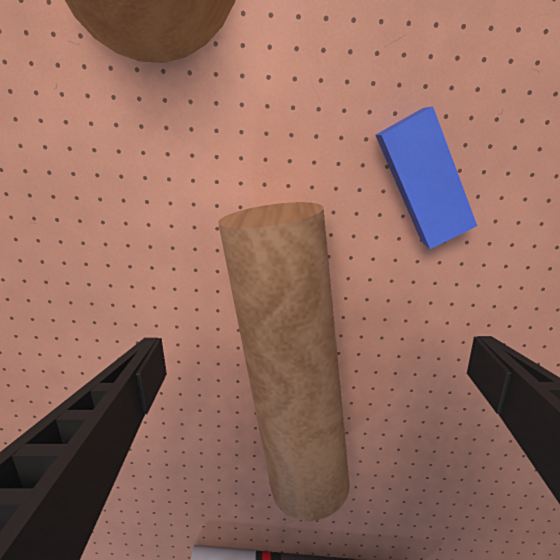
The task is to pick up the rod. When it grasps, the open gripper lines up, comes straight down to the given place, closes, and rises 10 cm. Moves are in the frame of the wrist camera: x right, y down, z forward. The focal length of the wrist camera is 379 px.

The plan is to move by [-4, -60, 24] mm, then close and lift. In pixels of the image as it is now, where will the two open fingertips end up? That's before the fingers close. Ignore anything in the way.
[173, 189] and [428, 186]

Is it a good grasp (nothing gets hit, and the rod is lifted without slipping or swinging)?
No
